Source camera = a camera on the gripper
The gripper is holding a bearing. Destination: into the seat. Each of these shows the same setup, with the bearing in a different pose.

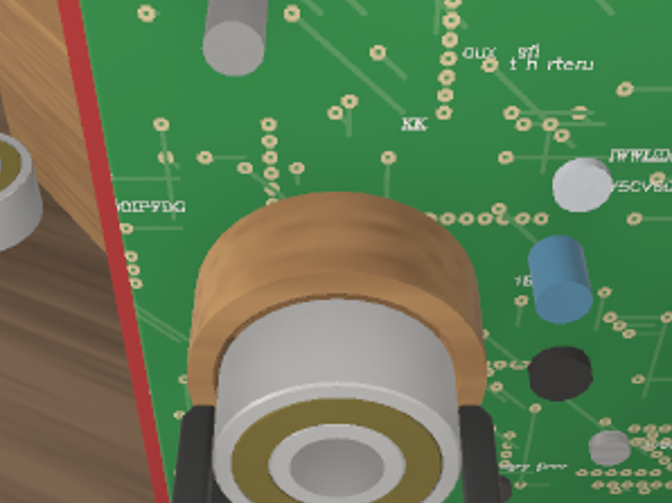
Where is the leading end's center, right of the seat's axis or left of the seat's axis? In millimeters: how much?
0 mm
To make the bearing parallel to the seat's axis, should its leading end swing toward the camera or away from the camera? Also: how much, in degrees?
0.0 deg
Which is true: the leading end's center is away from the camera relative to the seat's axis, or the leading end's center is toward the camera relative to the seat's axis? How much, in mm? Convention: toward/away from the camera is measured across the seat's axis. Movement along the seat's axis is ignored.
0 mm
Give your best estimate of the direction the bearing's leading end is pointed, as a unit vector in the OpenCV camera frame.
[0.00, -0.76, 0.65]
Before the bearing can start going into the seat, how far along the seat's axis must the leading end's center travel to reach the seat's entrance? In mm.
0 mm

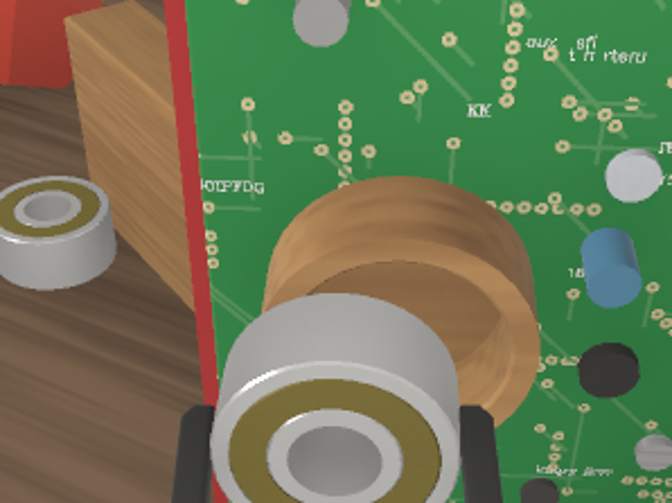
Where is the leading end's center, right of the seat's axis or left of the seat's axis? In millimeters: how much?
left, 6 mm
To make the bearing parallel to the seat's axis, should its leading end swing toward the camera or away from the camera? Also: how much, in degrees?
toward, 2.3 deg
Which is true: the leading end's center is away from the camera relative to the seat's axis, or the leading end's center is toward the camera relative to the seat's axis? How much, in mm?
toward, 2 mm
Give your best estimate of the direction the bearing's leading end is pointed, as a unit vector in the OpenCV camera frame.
[0.05, -0.65, 0.76]
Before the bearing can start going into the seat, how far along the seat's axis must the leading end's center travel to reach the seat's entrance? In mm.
9 mm

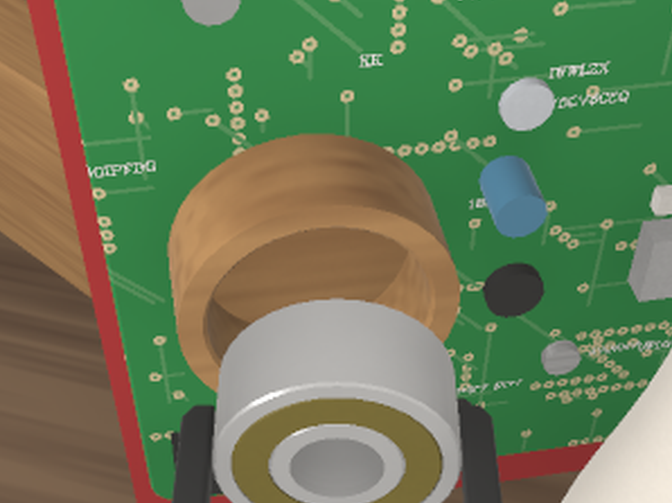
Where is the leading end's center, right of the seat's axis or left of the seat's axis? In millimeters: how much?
0 mm
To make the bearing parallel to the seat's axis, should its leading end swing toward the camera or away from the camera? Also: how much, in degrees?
toward, 2.0 deg
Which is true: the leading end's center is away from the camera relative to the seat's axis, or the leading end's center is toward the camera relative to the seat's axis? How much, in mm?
0 mm
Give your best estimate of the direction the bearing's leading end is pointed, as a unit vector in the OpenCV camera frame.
[0.00, -0.76, 0.65]
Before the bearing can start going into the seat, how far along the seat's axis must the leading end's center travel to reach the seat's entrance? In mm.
11 mm

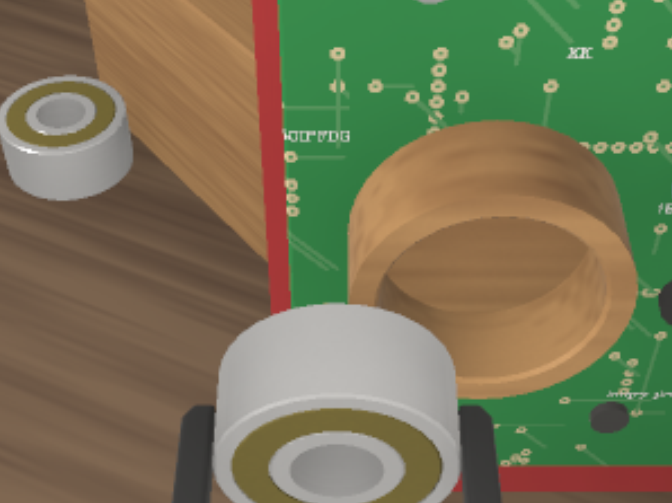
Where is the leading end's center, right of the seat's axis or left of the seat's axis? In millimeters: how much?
left, 18 mm
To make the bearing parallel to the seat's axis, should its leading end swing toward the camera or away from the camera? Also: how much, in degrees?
away, 2.8 deg
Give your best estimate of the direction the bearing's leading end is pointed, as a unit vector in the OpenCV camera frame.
[0.00, -0.81, 0.59]
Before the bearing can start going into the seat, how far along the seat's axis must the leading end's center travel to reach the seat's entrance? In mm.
11 mm

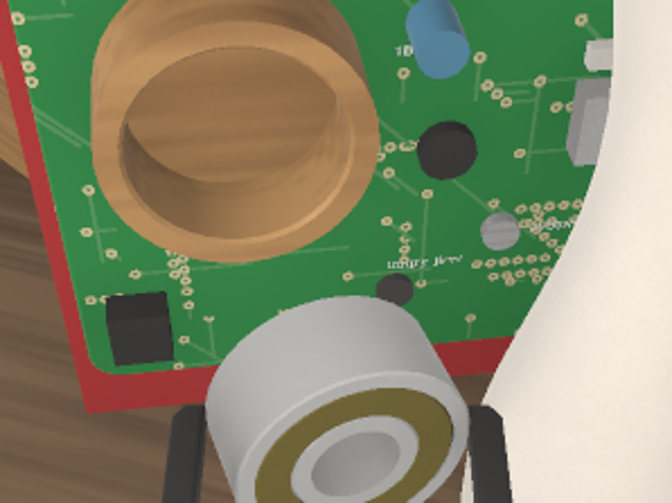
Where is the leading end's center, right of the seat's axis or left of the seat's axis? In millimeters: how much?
right, 5 mm
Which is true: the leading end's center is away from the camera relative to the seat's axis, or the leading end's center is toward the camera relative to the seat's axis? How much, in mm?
away, 14 mm
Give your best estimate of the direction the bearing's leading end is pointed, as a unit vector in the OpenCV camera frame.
[-0.33, -0.70, 0.63]
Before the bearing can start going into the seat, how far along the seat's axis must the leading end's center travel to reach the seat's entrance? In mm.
26 mm

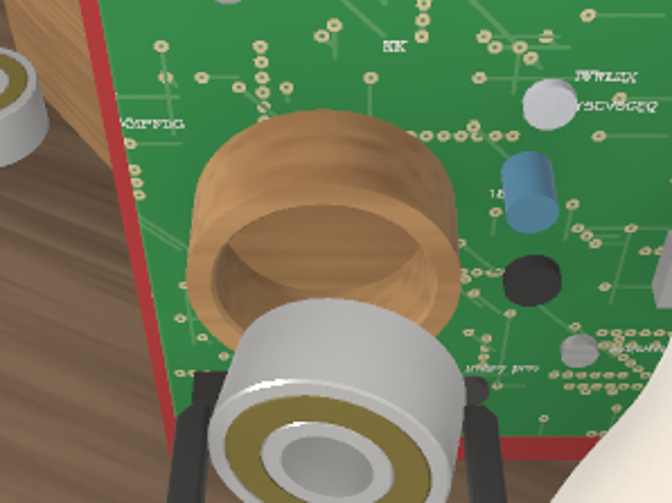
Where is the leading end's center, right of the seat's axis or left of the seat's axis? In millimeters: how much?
right, 3 mm
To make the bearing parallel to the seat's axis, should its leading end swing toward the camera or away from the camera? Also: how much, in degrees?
toward, 3.8 deg
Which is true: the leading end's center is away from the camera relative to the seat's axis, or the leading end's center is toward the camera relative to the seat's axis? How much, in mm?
toward, 3 mm
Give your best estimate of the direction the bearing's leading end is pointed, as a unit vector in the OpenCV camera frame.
[0.20, -0.74, 0.64]
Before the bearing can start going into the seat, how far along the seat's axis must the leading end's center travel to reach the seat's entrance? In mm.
17 mm
